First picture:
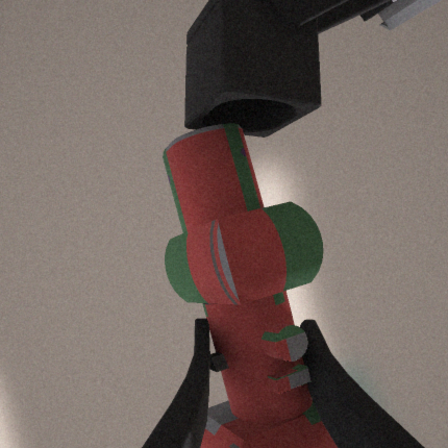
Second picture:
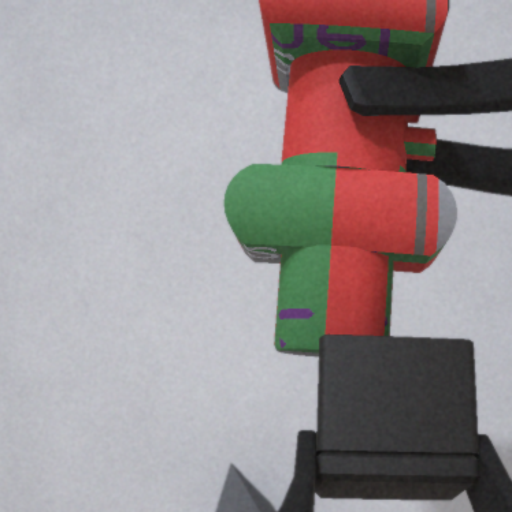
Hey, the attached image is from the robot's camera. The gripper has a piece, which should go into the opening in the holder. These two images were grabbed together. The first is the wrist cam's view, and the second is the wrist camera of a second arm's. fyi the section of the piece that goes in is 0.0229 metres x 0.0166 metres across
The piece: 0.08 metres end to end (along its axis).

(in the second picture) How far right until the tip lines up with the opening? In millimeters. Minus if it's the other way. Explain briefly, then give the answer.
Tip at [331, 354], opening at [391, 357]
Gap along the axis ≈ 2.9 mm
Pushed straight in, it lands at [330, 368]
Its miss has a component of 61.0 px left
Scale that way ≈ 5.18 px/mm
Offset = 61.0 / 5.18 = 11.8 mm
Answer: +11.8

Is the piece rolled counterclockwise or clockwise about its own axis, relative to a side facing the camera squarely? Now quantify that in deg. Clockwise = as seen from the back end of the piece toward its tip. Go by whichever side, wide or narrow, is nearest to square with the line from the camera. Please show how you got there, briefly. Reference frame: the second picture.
Across its tip, its midline runs from [276, 350] to [385, 358]
Square to the camera, that would run from [276, 350] to [385, 358]
So it's rolled about 0°
Answer: 0°

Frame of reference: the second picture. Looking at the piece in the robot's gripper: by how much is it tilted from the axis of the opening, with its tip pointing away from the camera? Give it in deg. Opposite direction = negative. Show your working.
Tip at [331, 354]
50 mm back along its center line: [346, 123]
If it were straight, that would be at [335, 155]
The difference has a component of 38.0 px toward the camera
At about 2.79 px/mm, that's 38.0 / 2.79 = 13.6 mm
Its back end leans asin(13.6 / 50) = 16° that way, so its tip points away from the camera
Answer: +16

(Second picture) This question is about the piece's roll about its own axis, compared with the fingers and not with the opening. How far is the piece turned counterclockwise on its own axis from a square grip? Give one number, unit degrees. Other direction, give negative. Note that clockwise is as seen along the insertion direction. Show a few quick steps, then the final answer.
Across its tip, its midline runs from [276, 350] to [385, 358]
Square in the fingers, that would run from [278, 349] to [381, 359]
So it's rolled about 18° clockwise
Answer: -18

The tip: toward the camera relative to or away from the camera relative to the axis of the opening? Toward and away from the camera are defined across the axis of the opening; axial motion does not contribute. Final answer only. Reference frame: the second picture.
Away

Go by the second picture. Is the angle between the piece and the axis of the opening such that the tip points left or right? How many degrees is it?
Left, 3°
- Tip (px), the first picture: [200, 139]
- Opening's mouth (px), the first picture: [248, 117]
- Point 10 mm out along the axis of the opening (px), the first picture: [248, 162]
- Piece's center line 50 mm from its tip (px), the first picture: [256, 350]
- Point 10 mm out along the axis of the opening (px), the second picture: [391, 309]
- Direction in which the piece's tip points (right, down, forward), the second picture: [-0.07, 1.00, -0.03]
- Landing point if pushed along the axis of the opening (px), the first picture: [200, 127]

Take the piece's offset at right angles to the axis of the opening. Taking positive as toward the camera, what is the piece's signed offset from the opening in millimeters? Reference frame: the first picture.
-8.3 mm

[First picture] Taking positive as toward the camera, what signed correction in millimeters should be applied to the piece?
+8.3 mm
